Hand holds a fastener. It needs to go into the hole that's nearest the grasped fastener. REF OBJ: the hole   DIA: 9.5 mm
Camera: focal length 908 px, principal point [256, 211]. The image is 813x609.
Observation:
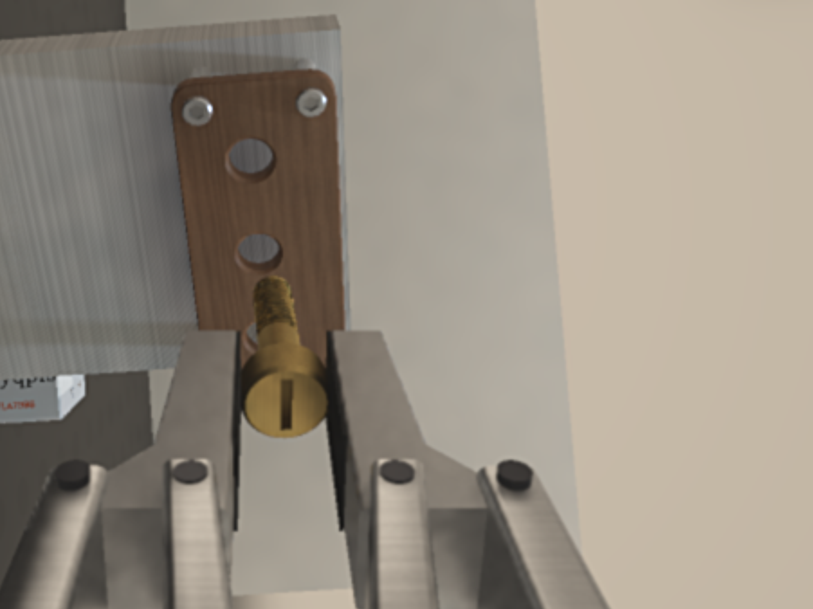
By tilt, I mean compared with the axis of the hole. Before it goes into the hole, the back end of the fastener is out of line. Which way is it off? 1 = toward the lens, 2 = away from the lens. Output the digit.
1

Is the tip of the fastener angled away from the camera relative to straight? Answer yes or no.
yes

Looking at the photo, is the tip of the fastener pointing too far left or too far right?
It's pointing too far left.

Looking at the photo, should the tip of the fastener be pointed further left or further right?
It should be pointed further right.

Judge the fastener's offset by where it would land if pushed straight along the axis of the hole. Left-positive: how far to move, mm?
3 mm

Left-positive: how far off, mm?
-3 mm

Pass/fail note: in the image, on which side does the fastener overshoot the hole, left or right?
Right

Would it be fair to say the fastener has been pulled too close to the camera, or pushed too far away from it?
pulled

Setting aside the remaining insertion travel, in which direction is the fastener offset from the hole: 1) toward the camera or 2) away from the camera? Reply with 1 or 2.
1

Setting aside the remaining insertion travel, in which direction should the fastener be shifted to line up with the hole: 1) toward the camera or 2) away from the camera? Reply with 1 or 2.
2
